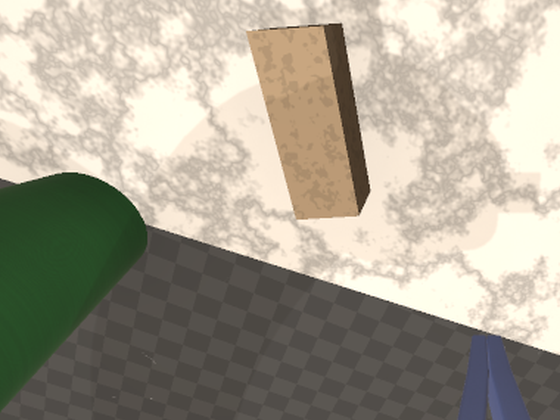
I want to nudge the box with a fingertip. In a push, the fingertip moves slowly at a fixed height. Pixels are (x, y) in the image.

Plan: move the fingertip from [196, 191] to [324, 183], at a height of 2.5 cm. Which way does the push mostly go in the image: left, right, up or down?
right

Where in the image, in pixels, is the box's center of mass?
[318, 124]

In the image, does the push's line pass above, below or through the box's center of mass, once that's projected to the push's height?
Below it

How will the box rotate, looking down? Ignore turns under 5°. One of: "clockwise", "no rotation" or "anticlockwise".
anticlockwise
